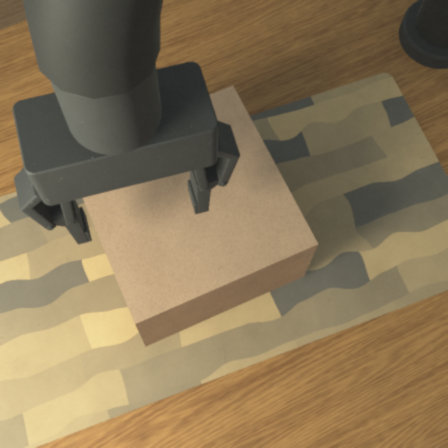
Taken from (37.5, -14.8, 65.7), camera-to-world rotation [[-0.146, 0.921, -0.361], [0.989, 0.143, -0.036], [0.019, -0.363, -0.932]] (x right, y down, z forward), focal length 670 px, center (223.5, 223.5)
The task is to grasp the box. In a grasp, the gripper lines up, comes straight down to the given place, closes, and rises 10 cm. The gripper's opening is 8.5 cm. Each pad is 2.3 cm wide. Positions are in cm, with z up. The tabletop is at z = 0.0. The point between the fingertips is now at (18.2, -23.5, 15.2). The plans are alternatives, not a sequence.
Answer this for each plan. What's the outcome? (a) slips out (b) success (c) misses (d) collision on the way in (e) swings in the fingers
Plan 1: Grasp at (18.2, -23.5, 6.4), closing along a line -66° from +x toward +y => d
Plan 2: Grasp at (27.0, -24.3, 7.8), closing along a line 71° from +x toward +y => c
